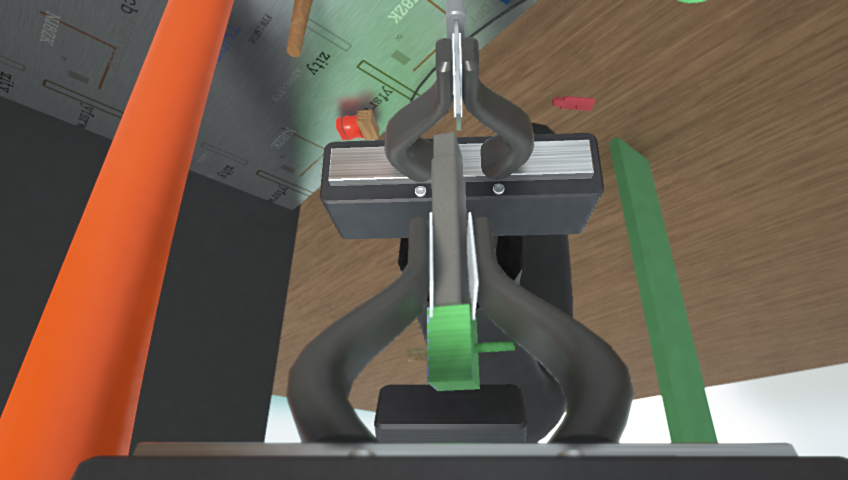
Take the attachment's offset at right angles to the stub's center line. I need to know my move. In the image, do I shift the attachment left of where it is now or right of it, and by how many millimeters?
Right of it, 3.3 mm
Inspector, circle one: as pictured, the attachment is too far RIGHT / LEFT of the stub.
Left
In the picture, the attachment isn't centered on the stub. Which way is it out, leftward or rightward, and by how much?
Leftward, 3.3 mm
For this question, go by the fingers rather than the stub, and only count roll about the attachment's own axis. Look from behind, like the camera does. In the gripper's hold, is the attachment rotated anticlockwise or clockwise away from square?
It's rotated anticlockwise by 14 degrees.
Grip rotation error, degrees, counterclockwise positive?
+14°
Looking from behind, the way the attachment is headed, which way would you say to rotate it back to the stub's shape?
Clockwise.
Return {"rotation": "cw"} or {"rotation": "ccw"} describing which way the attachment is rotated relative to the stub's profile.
{"rotation": "ccw"}
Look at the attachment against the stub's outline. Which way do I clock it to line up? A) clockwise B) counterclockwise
A
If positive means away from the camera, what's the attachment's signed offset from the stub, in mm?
+1.5 mm
